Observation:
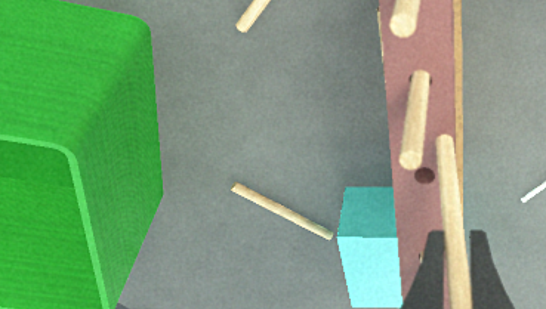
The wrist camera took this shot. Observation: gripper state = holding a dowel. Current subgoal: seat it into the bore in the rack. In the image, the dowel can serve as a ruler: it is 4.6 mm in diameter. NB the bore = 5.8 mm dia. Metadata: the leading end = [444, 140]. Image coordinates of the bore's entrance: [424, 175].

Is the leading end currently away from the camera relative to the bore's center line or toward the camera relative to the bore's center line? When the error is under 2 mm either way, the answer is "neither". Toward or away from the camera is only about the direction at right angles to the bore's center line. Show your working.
Leading end at [444, 140], bore at [424, 175]
Gap along the axis ≈ 1.6 mm
Pushed straight in, it lands at [444, 137]
Its miss has a component of 39.5 px toward the camera
Scale that way ≈ 3.04 px/mm
Offset = 39.5 / 3.04 = 13.0 mm
Answer: Toward
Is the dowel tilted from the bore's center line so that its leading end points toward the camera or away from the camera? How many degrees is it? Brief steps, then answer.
Leading end at [444, 140]
30 mm back along its center line: [453, 227]
If it were straight, that would be at [440, 215]
The difference has a component of 12.0 px away from the camera
At about 3.47 px/mm, that's 12.0 / 3.47 = 3.5 mm
Its tail end leans asin(3.5 / 30) = 7° that way, so its leading end points toward the camera
Answer: Toward, 7°
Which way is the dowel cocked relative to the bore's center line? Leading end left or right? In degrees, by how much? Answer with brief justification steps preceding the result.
Leading end at [444, 140]
30 mm back along its center line: [453, 227]
If it were straight, that would be at [440, 215]
The difference has a component of 13.2 px right
At about 4.48 px/mm, that's 13.2 / 4.48 = 2.9 mm
Its tail end leans asin(2.9 / 30) = 6° that way, so its leading end points left
Answer: Left, 6°
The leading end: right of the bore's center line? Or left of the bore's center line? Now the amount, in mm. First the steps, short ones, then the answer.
Leading end at [444, 140], bore at [424, 175]
Gap along the axis ≈ 1.6 mm
Pushed straight in, it lands at [444, 137]
Its miss has a component of 17.2 px right
Scale that way ≈ 3.7 px/mm
Offset = 17.2 / 3.7 = 4.6 mm
Answer: Right, 4.6 mm
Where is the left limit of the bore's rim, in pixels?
[414, 175]
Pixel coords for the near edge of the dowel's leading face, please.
[445, 134]
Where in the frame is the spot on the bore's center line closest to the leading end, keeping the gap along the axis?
[424, 179]
